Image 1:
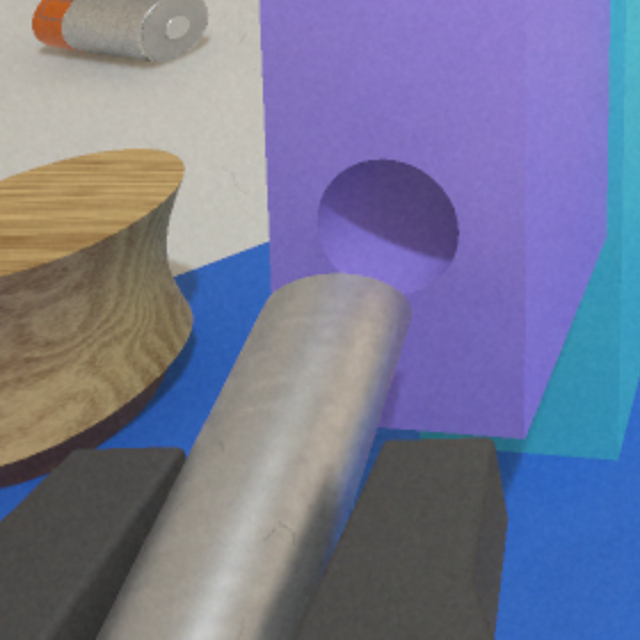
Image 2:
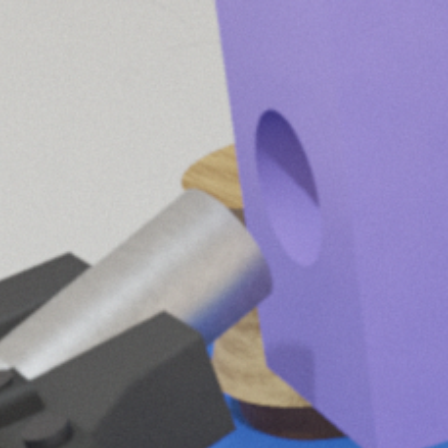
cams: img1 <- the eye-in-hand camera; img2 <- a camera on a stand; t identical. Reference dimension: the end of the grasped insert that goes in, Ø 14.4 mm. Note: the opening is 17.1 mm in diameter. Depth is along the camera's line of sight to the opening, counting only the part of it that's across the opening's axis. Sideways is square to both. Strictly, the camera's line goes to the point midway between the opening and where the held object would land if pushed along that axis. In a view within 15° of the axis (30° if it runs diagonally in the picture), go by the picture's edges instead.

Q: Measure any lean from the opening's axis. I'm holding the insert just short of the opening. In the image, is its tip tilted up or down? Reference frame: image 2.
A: Up
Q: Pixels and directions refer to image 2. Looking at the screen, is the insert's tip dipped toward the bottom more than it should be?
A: No
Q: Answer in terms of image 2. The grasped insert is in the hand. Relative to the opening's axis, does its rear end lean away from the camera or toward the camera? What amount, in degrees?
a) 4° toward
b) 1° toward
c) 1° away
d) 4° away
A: a
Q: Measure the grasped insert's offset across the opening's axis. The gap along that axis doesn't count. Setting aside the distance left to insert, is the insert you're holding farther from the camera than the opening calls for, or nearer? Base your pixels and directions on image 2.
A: Farther
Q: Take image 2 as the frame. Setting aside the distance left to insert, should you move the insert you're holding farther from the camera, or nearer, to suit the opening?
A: Nearer
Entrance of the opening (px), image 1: [387, 227]
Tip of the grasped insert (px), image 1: [339, 315]
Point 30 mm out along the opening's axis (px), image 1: [130, 519]
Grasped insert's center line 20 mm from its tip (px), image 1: [228, 587]
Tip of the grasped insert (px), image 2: [227, 243]
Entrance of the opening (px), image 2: [287, 188]
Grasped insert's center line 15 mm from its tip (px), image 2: [124, 328]
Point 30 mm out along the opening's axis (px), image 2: [23, 260]
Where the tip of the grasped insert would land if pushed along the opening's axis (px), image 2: [290, 225]
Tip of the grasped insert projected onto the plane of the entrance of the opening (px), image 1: [383, 262]
